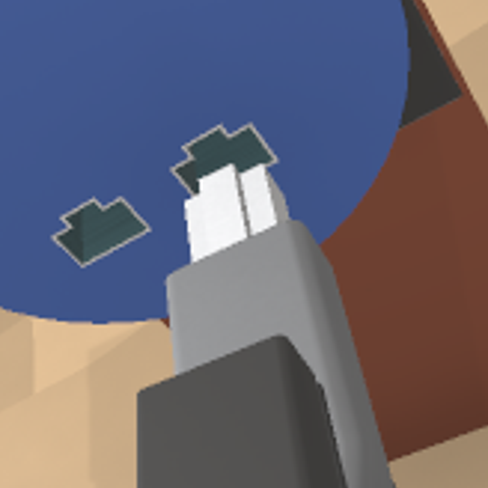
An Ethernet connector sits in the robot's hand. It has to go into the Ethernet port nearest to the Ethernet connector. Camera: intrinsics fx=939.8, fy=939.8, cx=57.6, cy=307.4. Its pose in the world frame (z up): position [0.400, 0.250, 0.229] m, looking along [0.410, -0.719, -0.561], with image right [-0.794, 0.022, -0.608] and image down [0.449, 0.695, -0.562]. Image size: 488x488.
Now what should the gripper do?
Twist the Ethernet connector 3° counterclockwise, as seen from its tail end. Shift the Ethernet connector 1.1 mm to the near side. Then push it straight in.
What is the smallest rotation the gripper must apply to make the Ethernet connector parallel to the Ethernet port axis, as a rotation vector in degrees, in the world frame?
[0, 0, 0]
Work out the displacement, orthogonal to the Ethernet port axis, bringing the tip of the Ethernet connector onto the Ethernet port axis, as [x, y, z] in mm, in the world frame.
[0.0, 0.0, 1.2]
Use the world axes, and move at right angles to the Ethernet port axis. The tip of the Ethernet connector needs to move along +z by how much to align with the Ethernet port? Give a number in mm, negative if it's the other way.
1.2
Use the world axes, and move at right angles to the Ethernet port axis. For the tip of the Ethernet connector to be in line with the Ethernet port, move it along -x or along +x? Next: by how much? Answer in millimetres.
0.0 mm
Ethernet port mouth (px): (223, 164)
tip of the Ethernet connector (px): (233, 197)
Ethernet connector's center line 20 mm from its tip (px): (253, 302)
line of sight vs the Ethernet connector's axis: 40°
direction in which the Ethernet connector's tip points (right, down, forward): [0.01, -0.71, 0.70]
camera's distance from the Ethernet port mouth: 13.4 cm
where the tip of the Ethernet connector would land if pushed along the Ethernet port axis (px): (228, 170)
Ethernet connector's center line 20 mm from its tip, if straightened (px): (253, 302)
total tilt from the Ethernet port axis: 0°
